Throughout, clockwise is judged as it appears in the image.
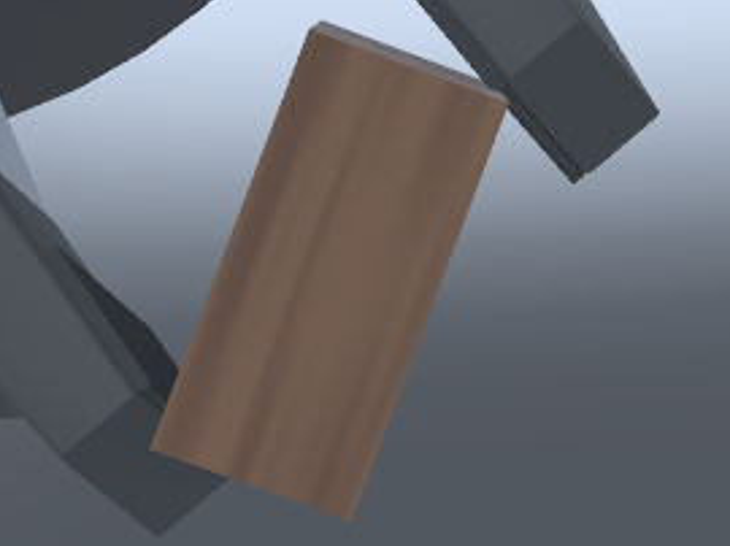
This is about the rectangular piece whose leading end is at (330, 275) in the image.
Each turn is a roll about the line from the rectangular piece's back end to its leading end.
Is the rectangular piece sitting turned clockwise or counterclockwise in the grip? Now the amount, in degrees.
counterclockwise, 29.1°
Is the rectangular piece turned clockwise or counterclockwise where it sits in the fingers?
counterclockwise
